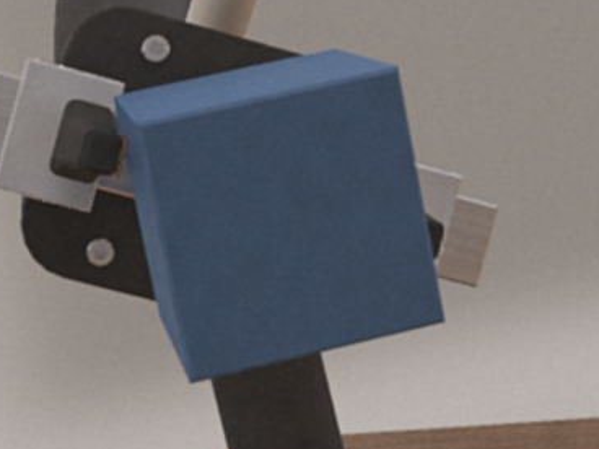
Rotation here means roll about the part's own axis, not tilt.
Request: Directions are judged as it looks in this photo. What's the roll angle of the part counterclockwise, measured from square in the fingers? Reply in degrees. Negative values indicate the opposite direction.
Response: 27
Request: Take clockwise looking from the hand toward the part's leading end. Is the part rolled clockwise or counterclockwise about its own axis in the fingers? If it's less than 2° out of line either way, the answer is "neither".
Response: clockwise
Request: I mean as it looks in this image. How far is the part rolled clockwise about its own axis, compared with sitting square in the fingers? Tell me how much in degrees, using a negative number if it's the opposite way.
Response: -27
